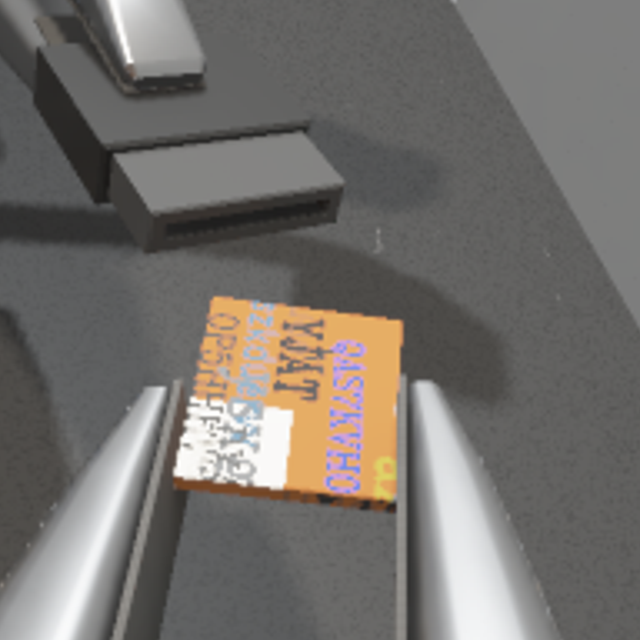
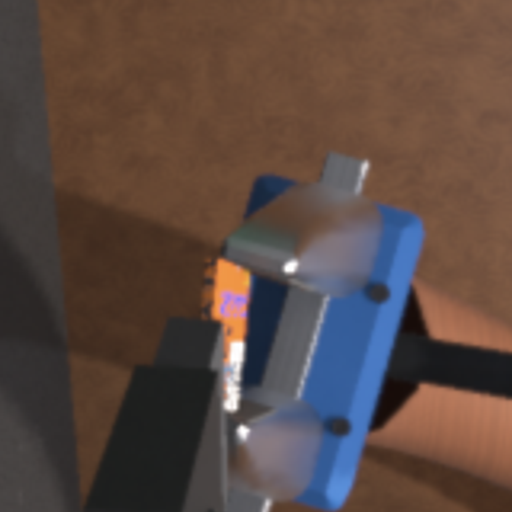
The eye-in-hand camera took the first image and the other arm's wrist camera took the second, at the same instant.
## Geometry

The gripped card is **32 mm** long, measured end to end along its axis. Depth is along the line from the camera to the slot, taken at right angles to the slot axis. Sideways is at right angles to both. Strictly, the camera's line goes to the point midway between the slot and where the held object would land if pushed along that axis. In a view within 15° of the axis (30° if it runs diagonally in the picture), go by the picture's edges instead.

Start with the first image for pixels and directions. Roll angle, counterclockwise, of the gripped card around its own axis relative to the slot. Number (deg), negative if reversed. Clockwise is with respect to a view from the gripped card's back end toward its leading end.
2
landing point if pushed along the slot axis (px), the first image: (246, 231)
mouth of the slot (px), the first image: (249, 218)
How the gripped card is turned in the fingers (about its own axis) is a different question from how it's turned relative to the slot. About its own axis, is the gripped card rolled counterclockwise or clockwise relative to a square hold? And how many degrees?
10 deg clockwise
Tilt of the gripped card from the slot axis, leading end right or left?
right
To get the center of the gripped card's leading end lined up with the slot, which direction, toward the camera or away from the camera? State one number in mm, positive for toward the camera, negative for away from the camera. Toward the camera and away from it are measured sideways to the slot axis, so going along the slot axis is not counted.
1.6
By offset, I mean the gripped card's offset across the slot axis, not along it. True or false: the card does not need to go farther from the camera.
True
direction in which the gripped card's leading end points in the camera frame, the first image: [-0.03, -0.52, 0.85]
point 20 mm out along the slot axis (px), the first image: (317, 310)
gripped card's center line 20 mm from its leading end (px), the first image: (295, 419)
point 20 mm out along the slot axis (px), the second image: (220, 332)
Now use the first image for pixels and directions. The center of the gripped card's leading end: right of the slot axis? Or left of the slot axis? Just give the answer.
left
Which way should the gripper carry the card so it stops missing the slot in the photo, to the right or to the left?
It should carry it to the right.
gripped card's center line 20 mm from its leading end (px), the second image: (226, 339)
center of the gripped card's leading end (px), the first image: (307, 314)
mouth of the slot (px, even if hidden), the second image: (200, 408)
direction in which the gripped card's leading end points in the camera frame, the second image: [-0.12, 0.00, -0.99]
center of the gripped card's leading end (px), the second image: (204, 338)
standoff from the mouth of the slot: 18.1 mm
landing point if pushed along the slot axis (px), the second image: (184, 408)
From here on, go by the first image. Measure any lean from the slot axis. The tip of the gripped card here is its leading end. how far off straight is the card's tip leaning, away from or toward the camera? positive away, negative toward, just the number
+22°
